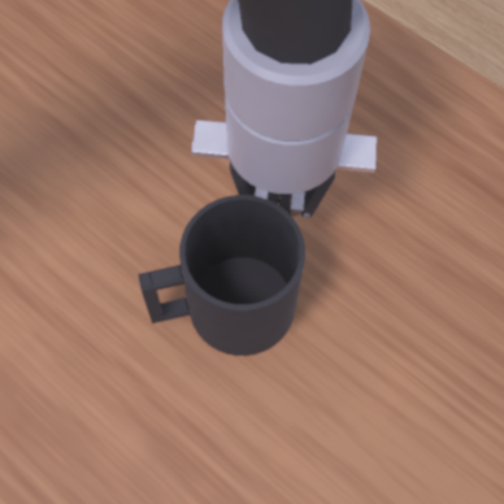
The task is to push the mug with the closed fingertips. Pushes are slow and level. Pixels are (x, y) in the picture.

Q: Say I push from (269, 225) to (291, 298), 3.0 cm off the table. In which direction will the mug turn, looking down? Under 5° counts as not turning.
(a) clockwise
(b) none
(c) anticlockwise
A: a

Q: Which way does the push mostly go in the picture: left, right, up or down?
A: down
